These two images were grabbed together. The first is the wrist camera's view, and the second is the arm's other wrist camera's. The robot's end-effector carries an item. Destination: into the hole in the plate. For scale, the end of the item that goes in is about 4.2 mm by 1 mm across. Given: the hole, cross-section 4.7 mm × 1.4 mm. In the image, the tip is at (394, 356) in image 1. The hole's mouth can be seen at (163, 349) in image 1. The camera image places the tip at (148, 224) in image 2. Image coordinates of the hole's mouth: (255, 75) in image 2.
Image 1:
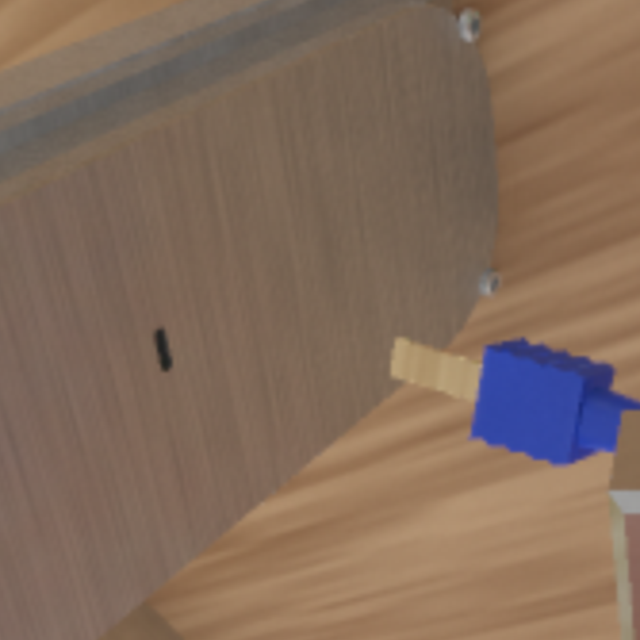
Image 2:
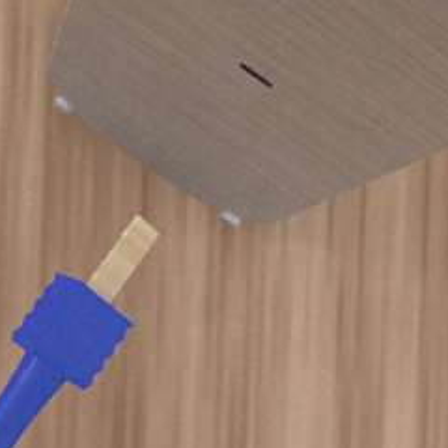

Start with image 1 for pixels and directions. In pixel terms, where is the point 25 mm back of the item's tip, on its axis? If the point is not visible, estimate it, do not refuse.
(605, 420)
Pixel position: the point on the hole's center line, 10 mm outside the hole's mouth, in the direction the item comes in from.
(242, 369)
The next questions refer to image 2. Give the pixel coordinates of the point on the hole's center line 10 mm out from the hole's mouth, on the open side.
(215, 140)
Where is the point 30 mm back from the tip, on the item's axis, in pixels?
(18, 405)
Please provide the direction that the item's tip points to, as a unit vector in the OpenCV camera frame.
[0.58, -0.81, 0.10]
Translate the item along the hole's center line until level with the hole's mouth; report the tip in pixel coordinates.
(232, 92)
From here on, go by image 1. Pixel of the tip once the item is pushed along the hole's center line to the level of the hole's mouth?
(224, 315)
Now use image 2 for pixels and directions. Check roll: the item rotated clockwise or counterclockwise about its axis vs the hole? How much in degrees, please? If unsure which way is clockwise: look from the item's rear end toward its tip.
Clockwise, 21 degrees
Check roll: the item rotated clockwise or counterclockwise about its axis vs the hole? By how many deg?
Clockwise, 21 degrees
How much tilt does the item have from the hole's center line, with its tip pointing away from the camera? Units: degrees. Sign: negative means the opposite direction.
0
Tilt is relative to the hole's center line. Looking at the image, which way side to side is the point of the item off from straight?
Right
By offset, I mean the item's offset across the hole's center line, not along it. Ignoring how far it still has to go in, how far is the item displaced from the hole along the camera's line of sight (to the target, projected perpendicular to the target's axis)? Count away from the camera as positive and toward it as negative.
+9.7 mm
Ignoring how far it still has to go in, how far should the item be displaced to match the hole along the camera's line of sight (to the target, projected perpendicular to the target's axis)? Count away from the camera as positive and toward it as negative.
-9.7 mm
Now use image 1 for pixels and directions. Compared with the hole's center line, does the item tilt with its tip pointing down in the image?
No
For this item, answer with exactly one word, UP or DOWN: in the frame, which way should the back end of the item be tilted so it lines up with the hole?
UP
